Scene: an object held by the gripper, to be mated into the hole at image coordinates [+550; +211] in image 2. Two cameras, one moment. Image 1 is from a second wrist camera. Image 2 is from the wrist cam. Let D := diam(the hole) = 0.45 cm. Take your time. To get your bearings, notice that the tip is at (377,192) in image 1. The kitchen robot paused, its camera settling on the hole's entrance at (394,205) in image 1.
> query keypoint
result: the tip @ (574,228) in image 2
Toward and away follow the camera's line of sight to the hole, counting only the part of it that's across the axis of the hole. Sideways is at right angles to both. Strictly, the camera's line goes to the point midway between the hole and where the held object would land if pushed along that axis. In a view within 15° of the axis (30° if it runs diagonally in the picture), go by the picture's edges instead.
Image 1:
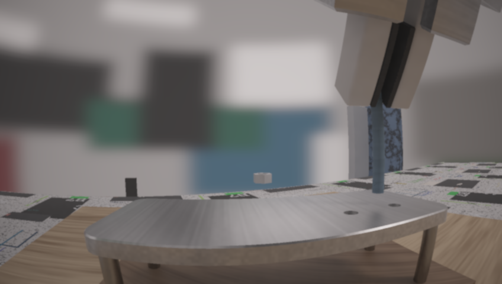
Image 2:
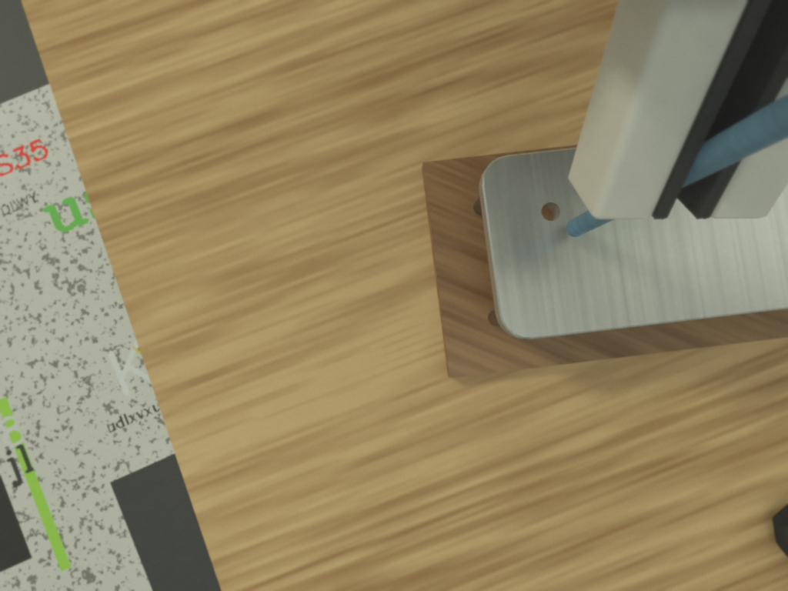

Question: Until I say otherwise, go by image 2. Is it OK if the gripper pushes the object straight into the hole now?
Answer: No. Move the object 6 mm toward the top of the picture and 1 mm nearer to the camera. Then guide it straight in.
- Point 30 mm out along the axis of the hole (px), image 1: (394,110)
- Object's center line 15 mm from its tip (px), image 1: (378,147)
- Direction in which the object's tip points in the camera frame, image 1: [0.01, 1.00, -0.04]
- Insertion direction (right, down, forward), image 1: [0.01, 1.00, -0.04]
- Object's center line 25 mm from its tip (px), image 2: (635,196)
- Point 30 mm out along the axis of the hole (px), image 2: (614,166)
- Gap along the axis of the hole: 4 mm
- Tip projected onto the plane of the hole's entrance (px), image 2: (568,231)
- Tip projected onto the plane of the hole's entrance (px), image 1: (377,203)
